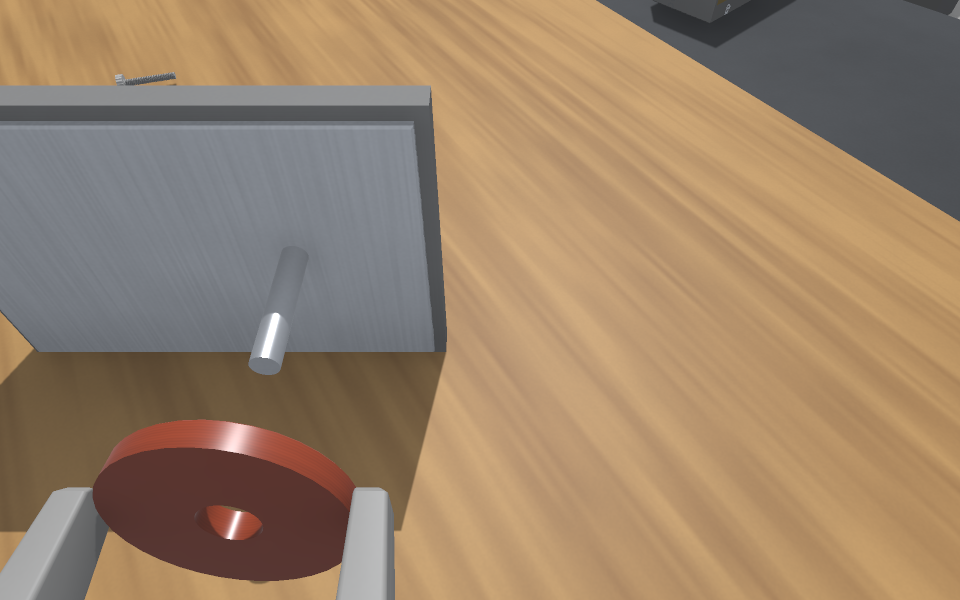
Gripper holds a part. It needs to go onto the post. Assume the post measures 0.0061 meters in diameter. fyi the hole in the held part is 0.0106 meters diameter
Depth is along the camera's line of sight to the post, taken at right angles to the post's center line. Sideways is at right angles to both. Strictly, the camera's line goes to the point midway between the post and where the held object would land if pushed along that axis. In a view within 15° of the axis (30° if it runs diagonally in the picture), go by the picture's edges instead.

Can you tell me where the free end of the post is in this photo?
(264, 366)
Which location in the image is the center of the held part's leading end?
(239, 495)
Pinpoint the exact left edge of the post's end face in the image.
(248, 362)
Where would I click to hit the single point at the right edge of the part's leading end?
(358, 521)
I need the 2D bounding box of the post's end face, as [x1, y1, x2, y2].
[248, 357, 280, 374]
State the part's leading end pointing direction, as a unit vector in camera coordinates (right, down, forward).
[0.03, -0.66, 0.75]
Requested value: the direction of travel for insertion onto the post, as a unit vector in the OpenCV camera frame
[0.00, -0.76, 0.65]
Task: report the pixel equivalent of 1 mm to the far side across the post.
2.8
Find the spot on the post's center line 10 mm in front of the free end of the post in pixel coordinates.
(252, 411)
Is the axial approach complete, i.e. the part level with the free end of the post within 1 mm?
No
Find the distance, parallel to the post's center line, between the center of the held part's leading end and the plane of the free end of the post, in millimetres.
27 mm
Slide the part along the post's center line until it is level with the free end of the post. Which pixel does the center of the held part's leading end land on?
(274, 359)
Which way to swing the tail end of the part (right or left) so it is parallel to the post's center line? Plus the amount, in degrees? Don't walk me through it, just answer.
4° right
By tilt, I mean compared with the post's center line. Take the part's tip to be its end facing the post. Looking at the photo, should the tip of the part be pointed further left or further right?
It should be pointed further left.
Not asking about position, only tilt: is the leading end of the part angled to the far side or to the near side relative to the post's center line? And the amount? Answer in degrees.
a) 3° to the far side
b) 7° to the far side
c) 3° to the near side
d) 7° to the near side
b
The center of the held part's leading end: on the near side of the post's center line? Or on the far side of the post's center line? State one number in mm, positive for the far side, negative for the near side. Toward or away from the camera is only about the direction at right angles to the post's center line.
-3
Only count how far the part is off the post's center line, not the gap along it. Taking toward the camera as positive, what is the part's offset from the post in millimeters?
3 mm
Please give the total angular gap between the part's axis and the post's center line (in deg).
8
